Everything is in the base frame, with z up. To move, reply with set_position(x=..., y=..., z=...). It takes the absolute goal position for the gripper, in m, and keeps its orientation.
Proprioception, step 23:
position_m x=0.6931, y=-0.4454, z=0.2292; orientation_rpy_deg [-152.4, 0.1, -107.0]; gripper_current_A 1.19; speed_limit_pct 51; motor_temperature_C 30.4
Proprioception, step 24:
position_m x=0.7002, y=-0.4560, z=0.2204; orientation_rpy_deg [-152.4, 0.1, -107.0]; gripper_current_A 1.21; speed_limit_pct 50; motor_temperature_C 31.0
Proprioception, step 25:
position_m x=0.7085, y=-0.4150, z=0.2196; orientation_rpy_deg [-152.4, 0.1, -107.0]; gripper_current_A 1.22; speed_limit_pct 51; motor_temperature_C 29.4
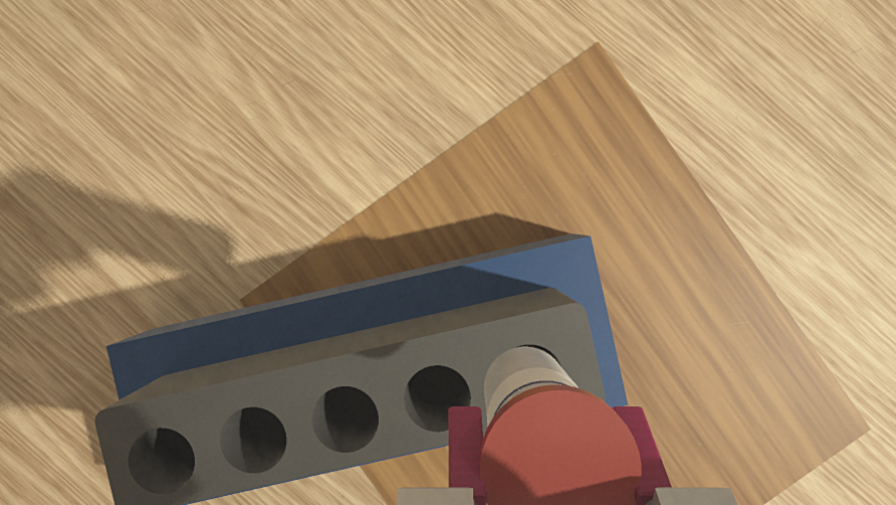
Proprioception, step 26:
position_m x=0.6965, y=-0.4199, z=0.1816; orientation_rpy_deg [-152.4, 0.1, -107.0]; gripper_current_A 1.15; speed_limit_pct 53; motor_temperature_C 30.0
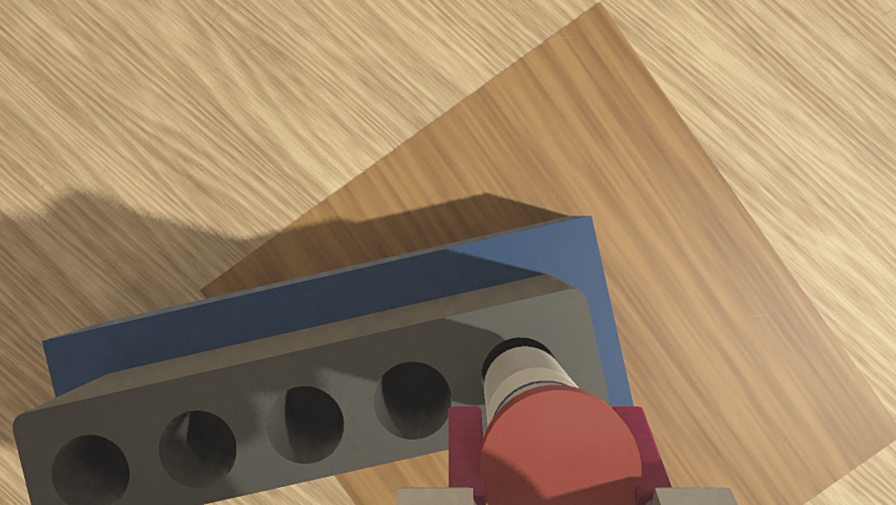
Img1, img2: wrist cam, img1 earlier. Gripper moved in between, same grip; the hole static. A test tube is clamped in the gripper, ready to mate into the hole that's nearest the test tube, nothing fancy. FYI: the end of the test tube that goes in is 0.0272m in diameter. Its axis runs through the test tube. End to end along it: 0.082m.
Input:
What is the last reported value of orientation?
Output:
[-152.4, 0.1, -107.0]

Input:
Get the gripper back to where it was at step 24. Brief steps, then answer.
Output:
Now at x=0.6965, y=-0.4199, z=0.1816
Move by x=0.0037, y=-0.0361, z=0.0388
x: 0.6965 + 0.0037 = 0.7002
y: -0.4199 - 0.0361 = -0.4560
z: 0.1816 + 0.0388 = 0.2204
=> set_position(x=0.7002, y=-0.4560, z=0.2204)
